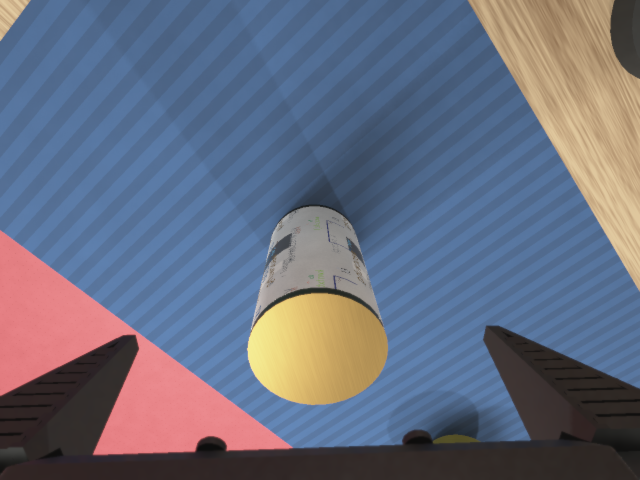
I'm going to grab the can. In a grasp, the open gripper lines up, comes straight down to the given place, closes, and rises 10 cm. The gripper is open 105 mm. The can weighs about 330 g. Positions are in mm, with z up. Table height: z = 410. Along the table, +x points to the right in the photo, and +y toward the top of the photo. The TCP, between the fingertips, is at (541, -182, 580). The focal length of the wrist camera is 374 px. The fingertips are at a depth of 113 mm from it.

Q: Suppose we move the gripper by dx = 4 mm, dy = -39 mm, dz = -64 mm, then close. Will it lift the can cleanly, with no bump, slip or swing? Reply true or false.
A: true
